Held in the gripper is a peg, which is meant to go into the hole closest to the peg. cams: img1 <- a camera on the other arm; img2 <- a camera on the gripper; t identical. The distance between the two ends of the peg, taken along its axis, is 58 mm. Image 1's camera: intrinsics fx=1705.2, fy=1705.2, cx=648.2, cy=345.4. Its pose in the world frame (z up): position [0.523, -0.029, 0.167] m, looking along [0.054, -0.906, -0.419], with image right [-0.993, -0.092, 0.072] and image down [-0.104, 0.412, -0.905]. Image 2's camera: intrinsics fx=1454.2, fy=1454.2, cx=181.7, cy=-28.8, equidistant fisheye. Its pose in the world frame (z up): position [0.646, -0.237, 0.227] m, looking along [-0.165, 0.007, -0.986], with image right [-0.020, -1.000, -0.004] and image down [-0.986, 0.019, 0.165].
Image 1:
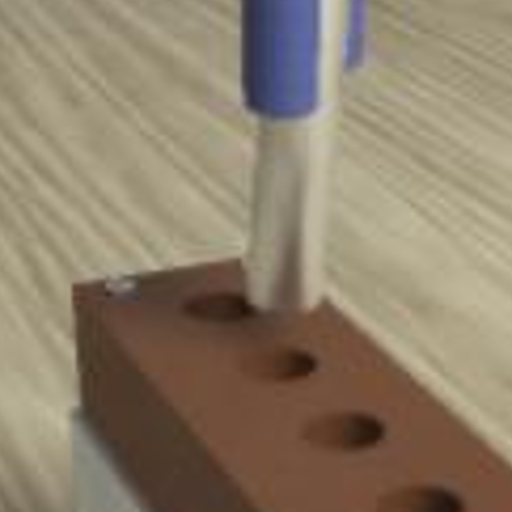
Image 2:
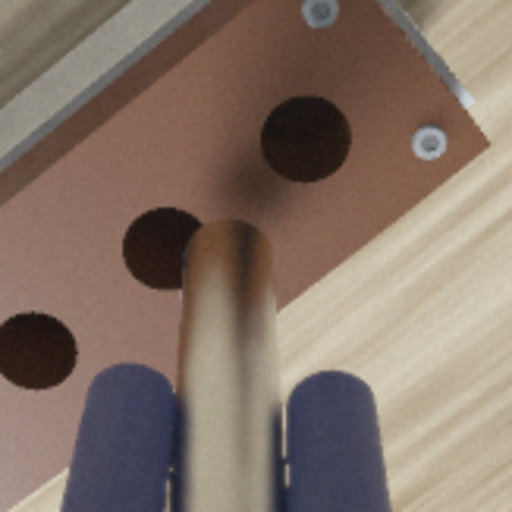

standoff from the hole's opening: 0.007 m
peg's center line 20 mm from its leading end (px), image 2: (228, 348)
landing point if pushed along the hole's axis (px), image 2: (226, 238)
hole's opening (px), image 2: (166, 249)
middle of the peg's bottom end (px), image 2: (228, 259)
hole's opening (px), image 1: (277, 364)
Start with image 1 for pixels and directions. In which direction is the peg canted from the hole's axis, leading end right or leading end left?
left
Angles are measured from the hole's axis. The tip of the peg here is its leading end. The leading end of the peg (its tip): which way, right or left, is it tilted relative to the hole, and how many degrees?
Left, 5.7°
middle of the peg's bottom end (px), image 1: (282, 295)
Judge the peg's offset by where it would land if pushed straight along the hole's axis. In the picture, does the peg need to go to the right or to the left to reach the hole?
It needs to go to the left.
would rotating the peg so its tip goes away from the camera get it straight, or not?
no
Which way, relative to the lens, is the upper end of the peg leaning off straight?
Toward the lens
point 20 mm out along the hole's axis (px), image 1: (274, 227)
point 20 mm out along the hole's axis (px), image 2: (164, 314)
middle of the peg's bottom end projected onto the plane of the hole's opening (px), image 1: (283, 342)
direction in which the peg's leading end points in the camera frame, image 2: [0.03, -0.28, 0.96]
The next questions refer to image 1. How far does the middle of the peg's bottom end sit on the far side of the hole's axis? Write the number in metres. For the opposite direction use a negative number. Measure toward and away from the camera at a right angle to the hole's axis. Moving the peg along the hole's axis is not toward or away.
0.007
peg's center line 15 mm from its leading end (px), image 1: (291, 195)
